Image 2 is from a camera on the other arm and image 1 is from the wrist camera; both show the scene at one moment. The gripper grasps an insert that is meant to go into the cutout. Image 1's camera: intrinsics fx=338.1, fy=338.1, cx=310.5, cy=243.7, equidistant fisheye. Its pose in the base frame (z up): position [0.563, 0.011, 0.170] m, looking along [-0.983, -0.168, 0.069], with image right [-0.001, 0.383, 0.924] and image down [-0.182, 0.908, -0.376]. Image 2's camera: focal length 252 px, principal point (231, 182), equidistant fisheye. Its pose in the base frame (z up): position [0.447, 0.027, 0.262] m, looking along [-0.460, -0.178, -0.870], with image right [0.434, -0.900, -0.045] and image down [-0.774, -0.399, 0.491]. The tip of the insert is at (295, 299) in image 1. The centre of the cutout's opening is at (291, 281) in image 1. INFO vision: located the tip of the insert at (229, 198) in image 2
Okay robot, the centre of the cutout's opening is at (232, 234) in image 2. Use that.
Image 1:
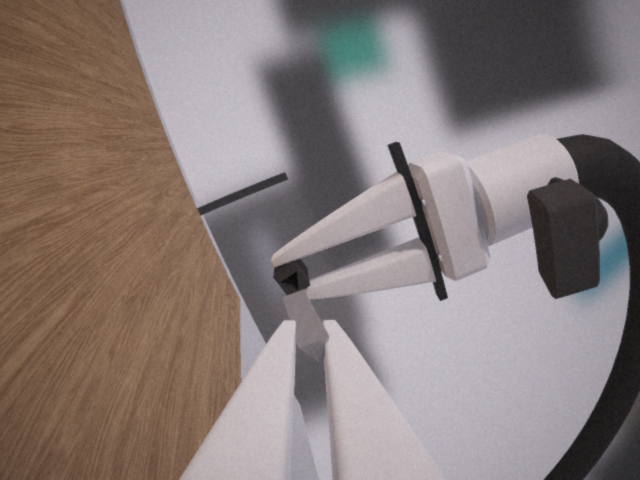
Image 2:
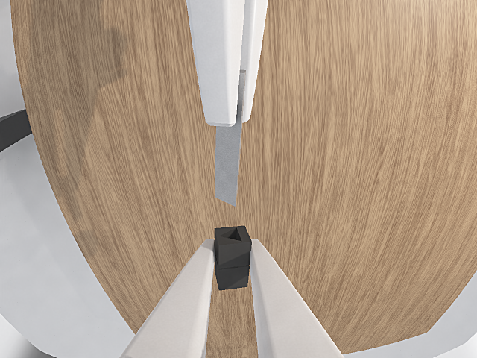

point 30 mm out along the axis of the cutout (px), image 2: (234, 181)
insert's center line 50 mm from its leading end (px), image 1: (313, 341)
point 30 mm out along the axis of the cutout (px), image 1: (292, 302)

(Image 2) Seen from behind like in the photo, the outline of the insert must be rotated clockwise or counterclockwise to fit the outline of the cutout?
counterclockwise

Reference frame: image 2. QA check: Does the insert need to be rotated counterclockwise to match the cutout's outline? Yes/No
Yes

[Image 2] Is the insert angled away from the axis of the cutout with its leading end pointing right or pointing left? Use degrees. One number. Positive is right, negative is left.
-1

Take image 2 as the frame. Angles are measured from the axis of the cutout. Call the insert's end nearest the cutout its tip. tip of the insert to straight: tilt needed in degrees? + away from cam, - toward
-8°

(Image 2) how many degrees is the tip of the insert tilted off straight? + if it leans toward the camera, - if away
-8°

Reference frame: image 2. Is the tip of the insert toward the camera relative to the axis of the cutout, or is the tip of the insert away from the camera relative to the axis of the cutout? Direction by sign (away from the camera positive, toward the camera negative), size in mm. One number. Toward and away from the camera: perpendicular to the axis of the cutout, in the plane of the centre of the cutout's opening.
-0.6
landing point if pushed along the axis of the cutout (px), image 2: (228, 235)
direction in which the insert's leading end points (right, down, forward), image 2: [-0.05, 0.85, 0.52]
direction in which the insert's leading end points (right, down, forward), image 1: [-0.18, -0.17, 0.97]
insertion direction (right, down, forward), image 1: [-0.07, -0.25, 0.97]
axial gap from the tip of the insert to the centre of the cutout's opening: 21.4 mm
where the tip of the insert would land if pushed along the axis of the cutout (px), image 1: (294, 284)
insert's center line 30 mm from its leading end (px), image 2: (232, 138)

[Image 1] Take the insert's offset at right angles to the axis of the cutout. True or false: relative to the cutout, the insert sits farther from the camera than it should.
True

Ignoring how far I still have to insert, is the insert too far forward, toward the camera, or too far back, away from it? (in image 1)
It's too far back.
